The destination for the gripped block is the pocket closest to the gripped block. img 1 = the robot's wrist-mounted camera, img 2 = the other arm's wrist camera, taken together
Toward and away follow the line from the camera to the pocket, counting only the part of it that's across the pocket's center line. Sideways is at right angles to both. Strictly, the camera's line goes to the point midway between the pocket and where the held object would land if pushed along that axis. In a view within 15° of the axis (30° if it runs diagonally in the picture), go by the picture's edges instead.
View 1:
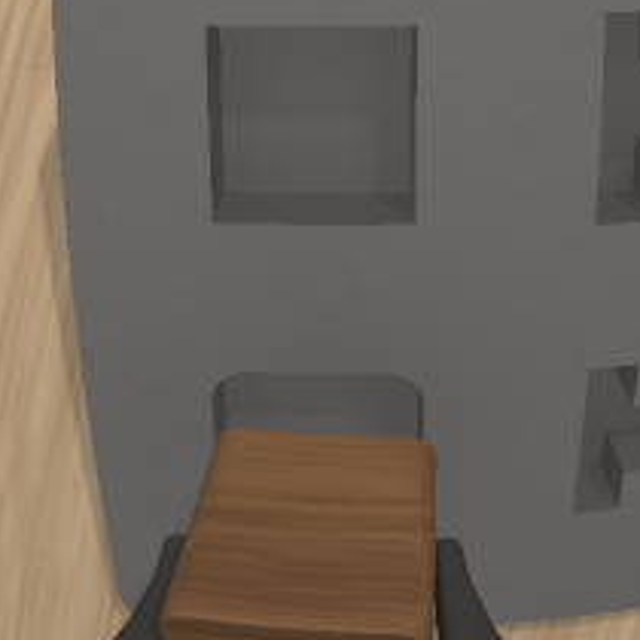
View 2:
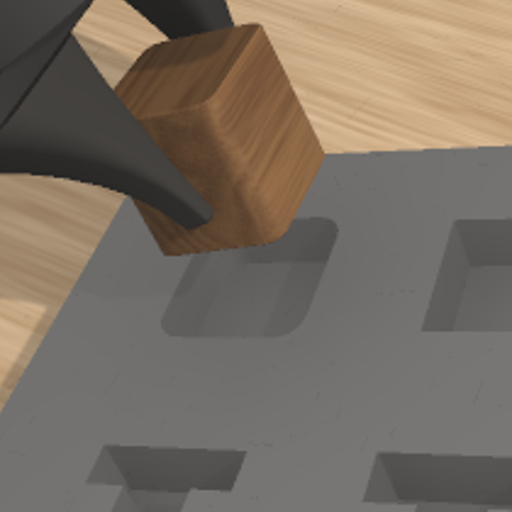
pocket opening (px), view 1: (319, 457)
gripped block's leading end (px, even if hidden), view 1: (327, 504)
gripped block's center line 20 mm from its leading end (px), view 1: (311, 612)
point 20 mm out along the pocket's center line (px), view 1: (315, 533)
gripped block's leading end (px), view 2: (245, 203)
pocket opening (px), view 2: (251, 275)
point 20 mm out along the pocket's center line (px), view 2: (219, 207)
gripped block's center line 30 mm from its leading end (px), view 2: (182, 83)
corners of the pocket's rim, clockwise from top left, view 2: (210, 220), (345, 216), (297, 338), (151, 336)
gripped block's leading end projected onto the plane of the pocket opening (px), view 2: (281, 282)
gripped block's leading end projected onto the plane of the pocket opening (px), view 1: (330, 418)
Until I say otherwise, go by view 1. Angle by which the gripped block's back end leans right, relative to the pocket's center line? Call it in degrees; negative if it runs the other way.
-4.5
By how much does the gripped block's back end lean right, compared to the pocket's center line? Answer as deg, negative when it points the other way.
-4.5
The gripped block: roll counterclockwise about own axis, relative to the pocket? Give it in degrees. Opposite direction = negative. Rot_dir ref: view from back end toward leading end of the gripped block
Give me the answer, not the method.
0.0
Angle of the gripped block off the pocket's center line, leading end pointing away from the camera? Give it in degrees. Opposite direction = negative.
-7.4
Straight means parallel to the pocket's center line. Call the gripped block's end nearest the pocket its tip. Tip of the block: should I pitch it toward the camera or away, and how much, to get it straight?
Away, 7.4°
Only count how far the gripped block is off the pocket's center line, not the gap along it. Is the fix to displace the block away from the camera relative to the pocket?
Yes
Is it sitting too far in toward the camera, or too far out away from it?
Too far in toward the camera
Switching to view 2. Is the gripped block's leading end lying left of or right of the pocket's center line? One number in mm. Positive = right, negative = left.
5.2
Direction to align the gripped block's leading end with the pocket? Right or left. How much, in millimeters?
left, 5.2 mm
